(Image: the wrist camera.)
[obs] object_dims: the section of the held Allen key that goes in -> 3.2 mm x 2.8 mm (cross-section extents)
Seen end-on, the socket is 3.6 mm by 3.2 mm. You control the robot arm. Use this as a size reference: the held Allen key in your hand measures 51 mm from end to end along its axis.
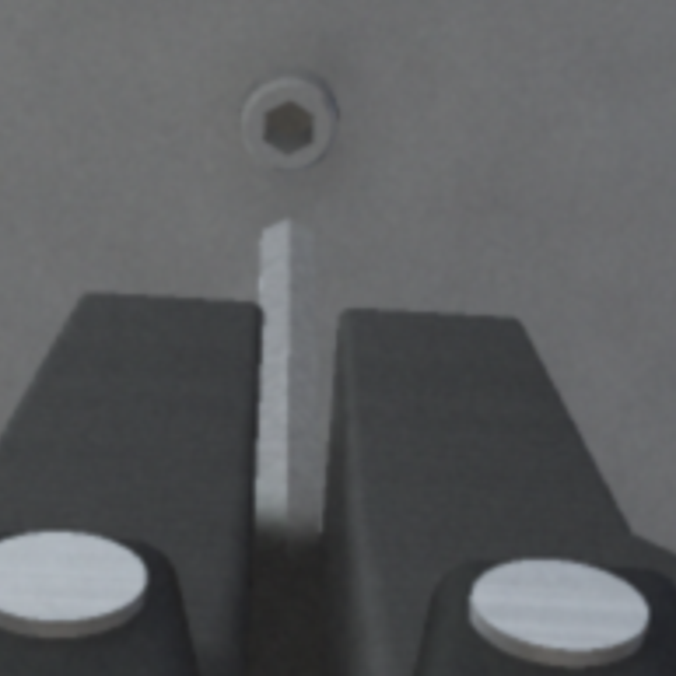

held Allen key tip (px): (287, 244)
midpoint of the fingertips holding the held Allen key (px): (284, 562)
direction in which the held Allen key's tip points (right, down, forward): [0.00, -0.46, 0.89]
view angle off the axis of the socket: 17 degrees
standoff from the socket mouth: 20.9 mm
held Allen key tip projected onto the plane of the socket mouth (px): (289, 129)

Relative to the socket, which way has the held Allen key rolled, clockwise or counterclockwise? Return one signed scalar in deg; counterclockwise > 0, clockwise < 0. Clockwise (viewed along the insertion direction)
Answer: 0

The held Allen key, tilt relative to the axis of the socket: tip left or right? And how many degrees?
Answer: 0 degrees

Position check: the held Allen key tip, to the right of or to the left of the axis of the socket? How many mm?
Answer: 0.0 mm
